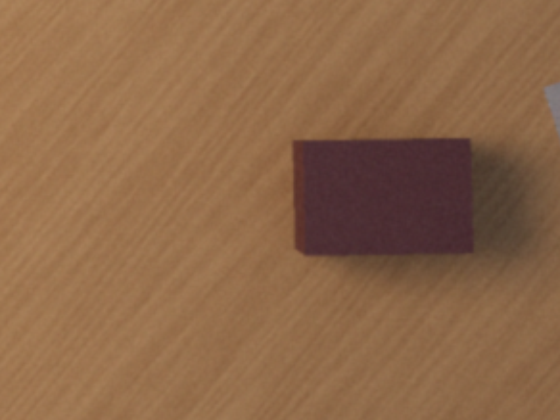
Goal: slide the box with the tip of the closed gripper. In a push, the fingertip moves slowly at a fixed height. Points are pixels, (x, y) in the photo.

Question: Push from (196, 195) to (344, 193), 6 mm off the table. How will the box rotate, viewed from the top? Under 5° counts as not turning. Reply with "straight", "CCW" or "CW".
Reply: straight
